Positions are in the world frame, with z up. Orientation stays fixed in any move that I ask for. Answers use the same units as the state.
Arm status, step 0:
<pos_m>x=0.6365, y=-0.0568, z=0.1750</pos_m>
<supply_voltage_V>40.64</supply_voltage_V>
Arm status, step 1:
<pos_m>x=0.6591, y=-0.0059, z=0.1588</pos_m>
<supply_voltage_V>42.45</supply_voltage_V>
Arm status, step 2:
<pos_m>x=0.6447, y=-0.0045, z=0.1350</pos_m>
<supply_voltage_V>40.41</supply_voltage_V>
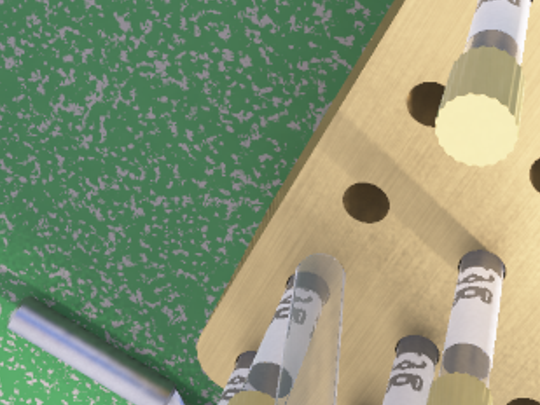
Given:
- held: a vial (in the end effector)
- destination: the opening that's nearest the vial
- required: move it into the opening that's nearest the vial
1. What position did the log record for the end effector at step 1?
x=0.6591, y=-0.0059, z=0.1588

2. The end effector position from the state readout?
x=0.6447, y=-0.0045, z=0.1350
